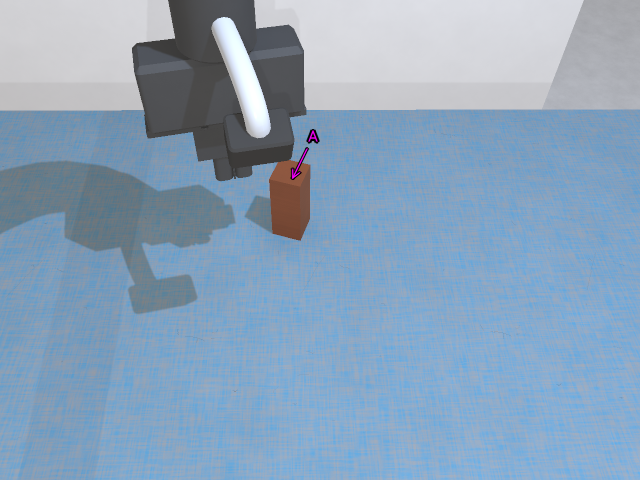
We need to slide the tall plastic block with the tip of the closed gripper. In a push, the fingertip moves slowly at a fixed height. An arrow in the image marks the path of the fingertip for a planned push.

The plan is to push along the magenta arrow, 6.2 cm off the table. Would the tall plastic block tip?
Yes.

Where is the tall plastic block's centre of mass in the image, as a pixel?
[290, 200]
